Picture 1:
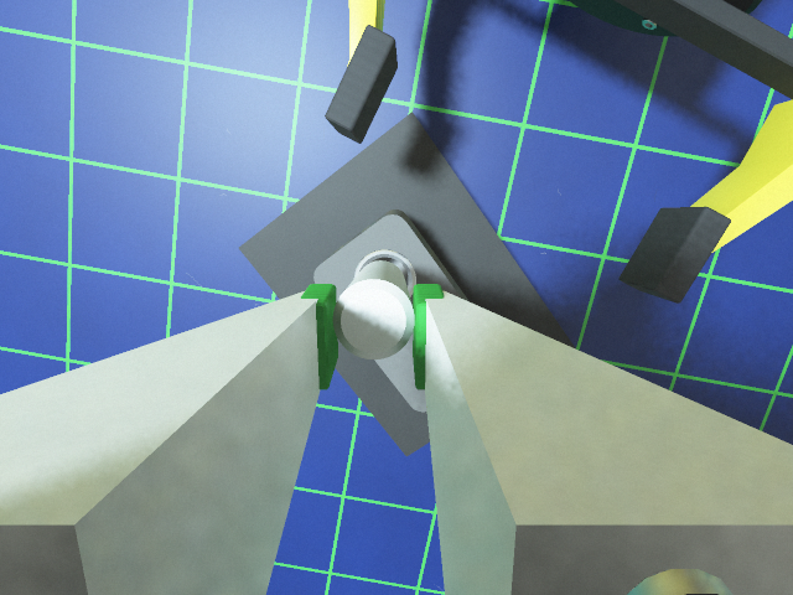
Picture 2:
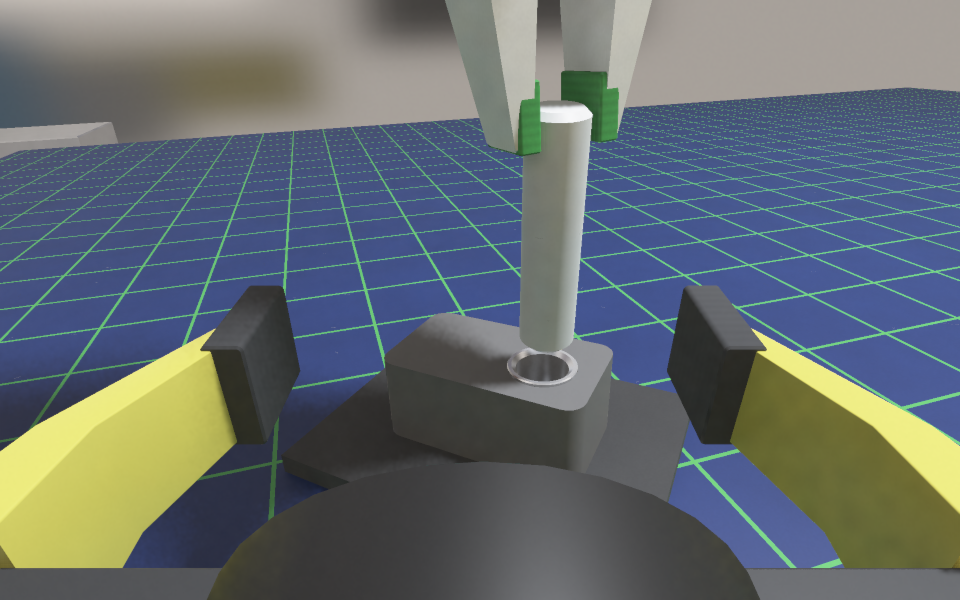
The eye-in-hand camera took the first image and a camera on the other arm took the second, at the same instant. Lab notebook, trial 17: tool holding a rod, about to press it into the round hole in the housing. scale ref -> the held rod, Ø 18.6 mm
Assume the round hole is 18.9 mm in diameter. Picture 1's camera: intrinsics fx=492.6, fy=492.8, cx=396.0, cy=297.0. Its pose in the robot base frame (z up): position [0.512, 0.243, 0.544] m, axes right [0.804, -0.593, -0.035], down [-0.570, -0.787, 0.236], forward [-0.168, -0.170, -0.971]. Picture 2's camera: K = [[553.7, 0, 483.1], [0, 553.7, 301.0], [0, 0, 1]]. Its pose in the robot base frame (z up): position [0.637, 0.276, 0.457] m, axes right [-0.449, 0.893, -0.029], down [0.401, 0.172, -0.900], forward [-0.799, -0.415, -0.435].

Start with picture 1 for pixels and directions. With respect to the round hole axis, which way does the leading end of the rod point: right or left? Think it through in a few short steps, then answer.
Leading end at (381, 284)
50 mm back along its center line: (377, 303)
If it were straight, that would be at (369, 322)
The difference has a component of 7.6 px right
At about 3.55 px/mm, that's 7.6 / 3.55 = 2.1 mm
Its tail end leans asin(2.1 / 50) = 2° that way, so its leading end points left
So: left
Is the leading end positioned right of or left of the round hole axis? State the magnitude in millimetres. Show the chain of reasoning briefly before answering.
Leading end at (381, 284), round hole at (384, 281)
Gap along the axis ≈ 10.0 mm
Pushed straight in, it lands at (382, 279)
Its miss has a component of 2.1 px left
Scale that way ≈ 2.49 px/mm
Offset = 2.1 / 2.49 = 0.8 mm
So: left, 0.8 mm
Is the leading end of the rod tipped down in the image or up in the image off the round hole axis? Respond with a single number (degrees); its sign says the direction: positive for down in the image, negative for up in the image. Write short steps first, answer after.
Leading end at (381, 284)
50 mm back along its center line: (377, 303)
If it were straight, that would be at (369, 322)
The difference has a component of 18.5 px up in the image
At about 3.43 px/mm, that's 18.5 / 3.43 = 5.4 mm
Its tail end leans asin(5.4 / 50) = 6° that way, so its leading end points down in the image
So: 6
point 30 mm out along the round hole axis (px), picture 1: (379, 299)
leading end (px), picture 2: (546, 339)
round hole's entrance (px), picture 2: (542, 364)
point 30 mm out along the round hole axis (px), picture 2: (543, 287)
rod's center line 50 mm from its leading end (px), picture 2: (553, 204)
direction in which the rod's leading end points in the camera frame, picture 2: [0.02, 0.84, 0.54]
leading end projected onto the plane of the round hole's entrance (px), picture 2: (545, 364)
